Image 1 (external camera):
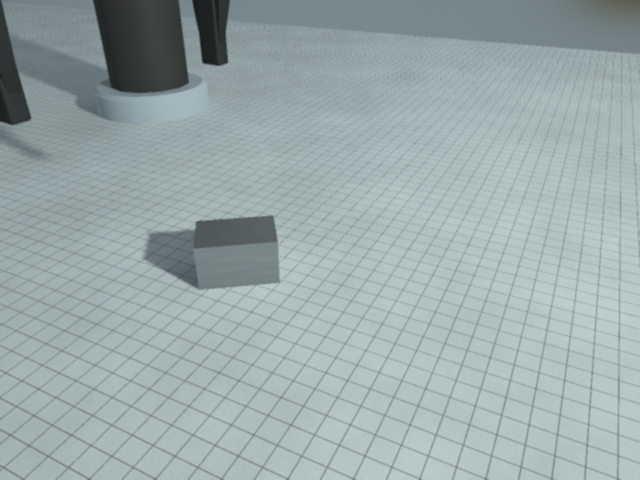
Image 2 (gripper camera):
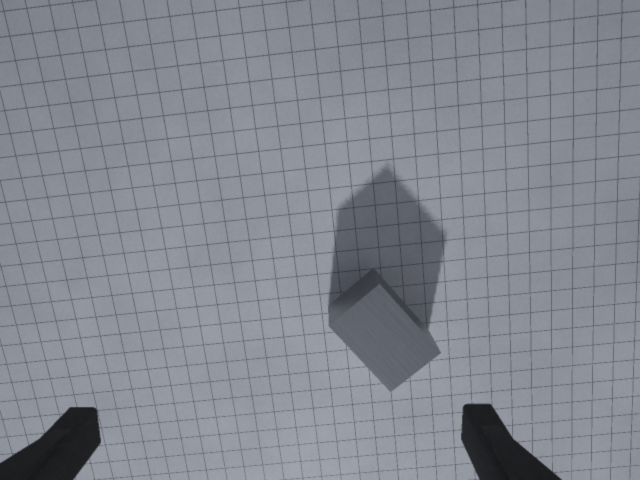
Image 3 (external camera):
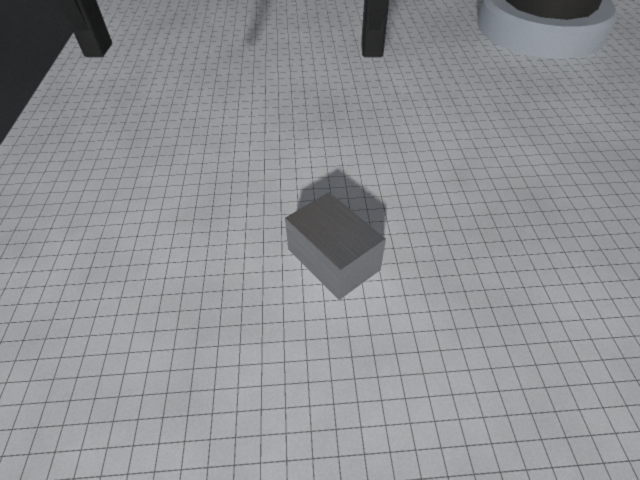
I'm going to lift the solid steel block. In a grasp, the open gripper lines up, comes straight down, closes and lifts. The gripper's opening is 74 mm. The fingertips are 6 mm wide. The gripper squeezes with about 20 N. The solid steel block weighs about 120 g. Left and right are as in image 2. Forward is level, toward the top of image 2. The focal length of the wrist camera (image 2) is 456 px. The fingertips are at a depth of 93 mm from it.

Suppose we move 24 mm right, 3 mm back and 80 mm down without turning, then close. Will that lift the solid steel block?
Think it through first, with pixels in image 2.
Open fingertips: [266, 305] and [463, 303]
Their height above the table: 6 mm
Way in: clear.
The fingers overlap it by 15 mm from their tips.
Width at the pads: 31 mm
Once gripped, the pads press on it about 10° from head-on.
Weight: about 120 g
Center of mass: [381, 327], 9 mm horizontally from the middle of where it's gripped
The pads can hold that.
Answer: Yes.
